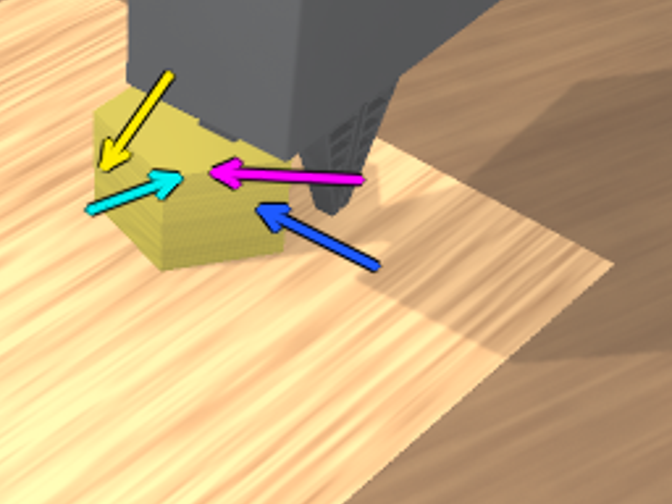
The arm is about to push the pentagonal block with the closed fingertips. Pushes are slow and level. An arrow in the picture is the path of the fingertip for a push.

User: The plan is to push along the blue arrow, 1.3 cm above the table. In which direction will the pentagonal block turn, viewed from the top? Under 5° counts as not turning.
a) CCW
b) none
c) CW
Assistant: b

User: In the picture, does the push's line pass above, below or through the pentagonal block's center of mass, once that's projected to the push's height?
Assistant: Through it

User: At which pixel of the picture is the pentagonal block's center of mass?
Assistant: [200, 163]

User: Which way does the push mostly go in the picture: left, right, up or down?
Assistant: left

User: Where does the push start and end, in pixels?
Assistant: From [375, 266] to [262, 209]
